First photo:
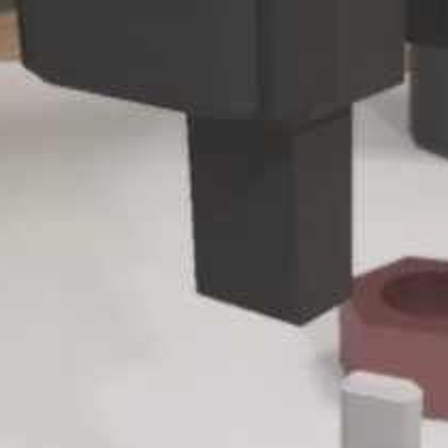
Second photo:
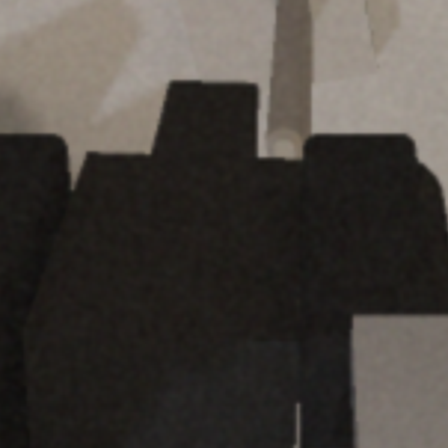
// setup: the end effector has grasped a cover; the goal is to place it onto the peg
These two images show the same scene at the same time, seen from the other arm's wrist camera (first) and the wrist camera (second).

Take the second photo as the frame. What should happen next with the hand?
Turn the cover 13° anticlockwise, as seen from its back end. Move the cover 7.6 mm to the right and 7.0 mm away from the viewer. Then guide it straight on.
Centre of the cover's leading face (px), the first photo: (274, 296)
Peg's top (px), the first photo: (381, 380)
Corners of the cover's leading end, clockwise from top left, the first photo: (192, 295), (249, 266), (356, 297), (301, 329)
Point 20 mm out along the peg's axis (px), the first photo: (382, 190)
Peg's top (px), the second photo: (288, 168)
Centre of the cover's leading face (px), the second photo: (213, 142)
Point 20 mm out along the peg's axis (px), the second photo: (283, 269)
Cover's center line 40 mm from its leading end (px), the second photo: (171, 403)
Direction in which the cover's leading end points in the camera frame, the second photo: [0.00, -0.42, 0.91]
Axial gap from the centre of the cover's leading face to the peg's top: 9.8 mm
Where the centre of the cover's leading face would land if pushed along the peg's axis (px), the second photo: (220, 100)
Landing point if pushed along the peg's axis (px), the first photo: (277, 387)
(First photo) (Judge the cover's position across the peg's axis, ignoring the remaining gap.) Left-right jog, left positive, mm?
-10.2 mm
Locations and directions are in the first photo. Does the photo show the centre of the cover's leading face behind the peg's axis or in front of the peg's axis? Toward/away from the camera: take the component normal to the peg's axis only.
In front
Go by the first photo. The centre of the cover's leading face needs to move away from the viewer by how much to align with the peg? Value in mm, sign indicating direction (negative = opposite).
1.2
